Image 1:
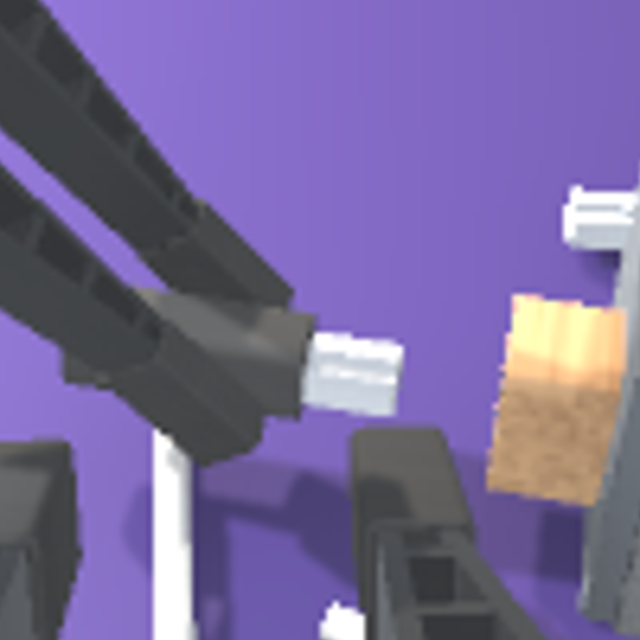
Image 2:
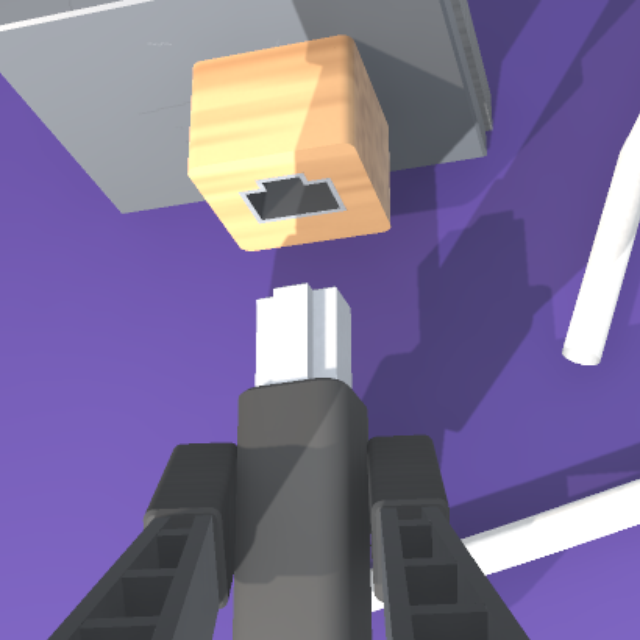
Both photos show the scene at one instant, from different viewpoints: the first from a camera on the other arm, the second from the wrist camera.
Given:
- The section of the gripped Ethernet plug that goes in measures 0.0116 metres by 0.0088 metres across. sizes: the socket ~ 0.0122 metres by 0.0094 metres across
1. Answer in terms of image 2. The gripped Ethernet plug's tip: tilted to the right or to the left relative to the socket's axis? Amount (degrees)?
0°
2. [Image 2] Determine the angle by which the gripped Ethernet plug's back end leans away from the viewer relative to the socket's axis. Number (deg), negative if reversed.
0
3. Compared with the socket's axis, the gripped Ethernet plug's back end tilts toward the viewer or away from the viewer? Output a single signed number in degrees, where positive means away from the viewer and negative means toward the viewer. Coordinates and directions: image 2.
0
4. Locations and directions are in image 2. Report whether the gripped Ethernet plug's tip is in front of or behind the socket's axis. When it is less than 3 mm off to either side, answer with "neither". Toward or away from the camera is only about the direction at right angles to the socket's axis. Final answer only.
neither
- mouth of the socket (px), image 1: [501, 391]
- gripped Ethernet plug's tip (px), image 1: [398, 381]
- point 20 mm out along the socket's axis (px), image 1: [381, 372]
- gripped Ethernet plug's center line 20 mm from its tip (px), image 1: [279, 362]
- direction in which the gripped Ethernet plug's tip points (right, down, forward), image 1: [0.98, 0.16, -0.08]
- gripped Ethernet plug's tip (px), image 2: [304, 302]
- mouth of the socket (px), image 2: [293, 201]
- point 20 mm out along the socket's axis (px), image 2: [291, 324]
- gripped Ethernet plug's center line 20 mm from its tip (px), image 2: [303, 435]
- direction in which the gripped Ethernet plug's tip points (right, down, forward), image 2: [-0.02, -0.94, 0.35]
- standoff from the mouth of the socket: 16.8 mm
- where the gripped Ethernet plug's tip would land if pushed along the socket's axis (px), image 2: [305, 199]
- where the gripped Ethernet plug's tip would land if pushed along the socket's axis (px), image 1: [500, 398]
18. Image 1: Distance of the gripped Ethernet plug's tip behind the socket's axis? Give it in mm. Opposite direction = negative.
-1.4
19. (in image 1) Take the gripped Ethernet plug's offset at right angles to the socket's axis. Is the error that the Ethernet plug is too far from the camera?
No
